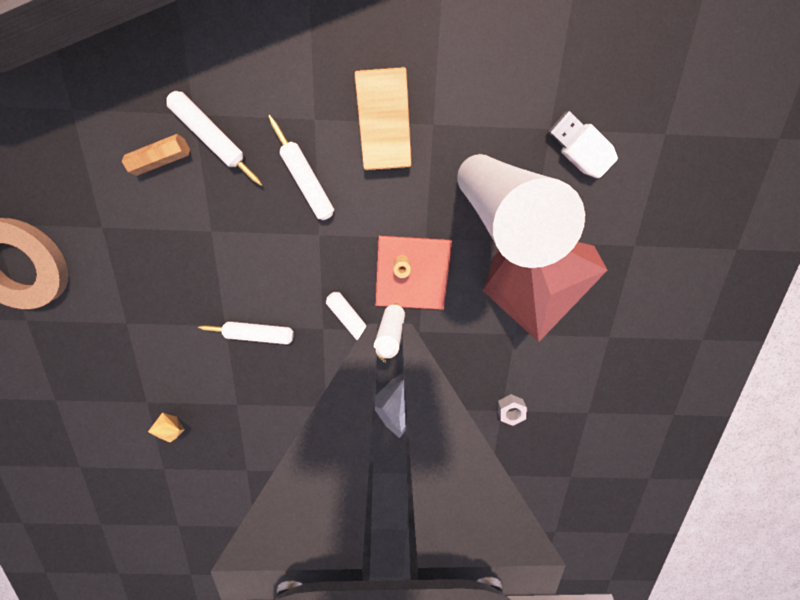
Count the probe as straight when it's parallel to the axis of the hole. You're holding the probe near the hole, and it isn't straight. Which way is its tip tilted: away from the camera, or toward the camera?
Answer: away
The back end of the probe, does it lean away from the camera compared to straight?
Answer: No
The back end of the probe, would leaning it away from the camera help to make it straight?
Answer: Yes
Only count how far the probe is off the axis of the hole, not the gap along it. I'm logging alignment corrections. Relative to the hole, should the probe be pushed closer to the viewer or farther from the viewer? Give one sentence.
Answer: It should be pushed closer to the viewer.
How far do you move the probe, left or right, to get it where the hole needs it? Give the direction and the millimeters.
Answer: 3 mm right
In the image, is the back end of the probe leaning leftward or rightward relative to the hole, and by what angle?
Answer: Leftward, 5°
